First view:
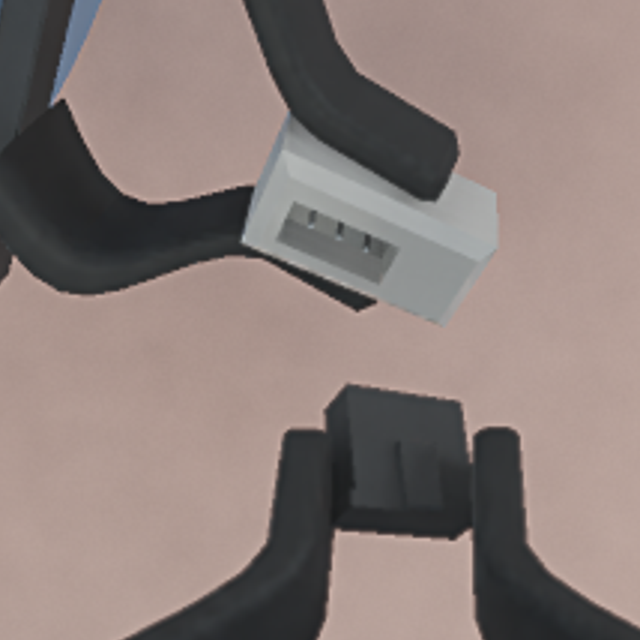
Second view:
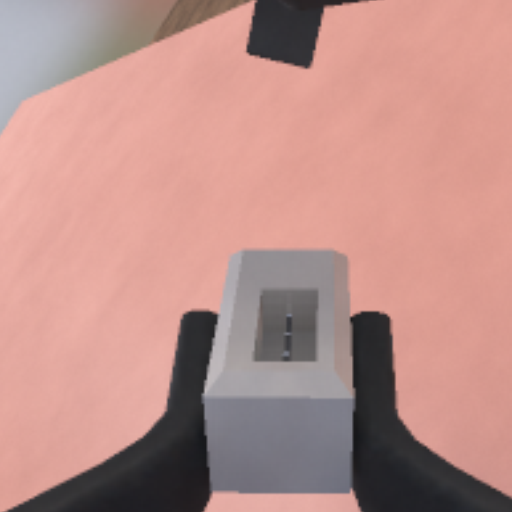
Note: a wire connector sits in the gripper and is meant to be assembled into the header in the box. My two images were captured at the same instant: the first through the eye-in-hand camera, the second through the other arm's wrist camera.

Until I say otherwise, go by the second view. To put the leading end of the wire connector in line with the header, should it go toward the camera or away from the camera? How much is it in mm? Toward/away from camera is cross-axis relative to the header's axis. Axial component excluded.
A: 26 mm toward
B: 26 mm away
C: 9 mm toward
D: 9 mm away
C
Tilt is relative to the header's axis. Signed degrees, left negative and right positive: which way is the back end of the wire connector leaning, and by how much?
+13.4°
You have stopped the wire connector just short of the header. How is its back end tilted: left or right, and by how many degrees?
Right, 13.4°
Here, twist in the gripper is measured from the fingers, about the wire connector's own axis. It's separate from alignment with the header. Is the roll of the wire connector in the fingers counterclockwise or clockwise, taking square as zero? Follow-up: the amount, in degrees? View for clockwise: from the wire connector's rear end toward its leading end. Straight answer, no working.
29.0 degrees clockwise
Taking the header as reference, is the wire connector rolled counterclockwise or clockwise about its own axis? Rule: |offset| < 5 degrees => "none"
none
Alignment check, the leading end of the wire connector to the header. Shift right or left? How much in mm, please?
0 mm
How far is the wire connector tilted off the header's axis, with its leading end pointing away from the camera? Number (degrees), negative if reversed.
-15.1
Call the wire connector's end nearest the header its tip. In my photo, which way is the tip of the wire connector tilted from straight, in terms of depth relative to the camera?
Toward the camera
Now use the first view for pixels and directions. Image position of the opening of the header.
[338, 244]
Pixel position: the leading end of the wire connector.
[392, 404]
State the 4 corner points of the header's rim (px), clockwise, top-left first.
[293, 201], [400, 248], [379, 285], [275, 240]
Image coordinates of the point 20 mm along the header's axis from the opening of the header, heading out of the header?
[324, 338]
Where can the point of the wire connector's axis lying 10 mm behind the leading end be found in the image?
[401, 478]
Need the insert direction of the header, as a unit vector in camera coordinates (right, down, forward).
[0.03, -0.74, 0.67]
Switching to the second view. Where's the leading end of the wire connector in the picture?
[279, 60]
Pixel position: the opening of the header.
[287, 323]
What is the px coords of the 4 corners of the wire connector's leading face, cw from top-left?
[245, 53], [253, 53], [309, 66], [310, 69]
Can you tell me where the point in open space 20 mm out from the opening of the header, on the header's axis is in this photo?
[284, 162]
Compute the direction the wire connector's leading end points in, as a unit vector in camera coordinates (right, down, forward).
[-0.23, 0.93, 0.31]
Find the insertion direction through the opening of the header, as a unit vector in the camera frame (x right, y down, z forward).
[0.00, 0.83, 0.56]
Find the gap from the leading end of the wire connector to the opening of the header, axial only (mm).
28
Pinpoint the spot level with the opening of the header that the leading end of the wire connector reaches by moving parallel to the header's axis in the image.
[284, 283]
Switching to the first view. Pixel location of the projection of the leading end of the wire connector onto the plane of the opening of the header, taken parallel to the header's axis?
[401, 267]
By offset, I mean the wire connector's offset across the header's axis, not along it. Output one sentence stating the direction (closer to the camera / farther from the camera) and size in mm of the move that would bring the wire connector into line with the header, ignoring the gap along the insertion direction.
Move it 3 mm closer to the camera.
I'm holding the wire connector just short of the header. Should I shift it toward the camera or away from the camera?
I should shift it toward the camera.
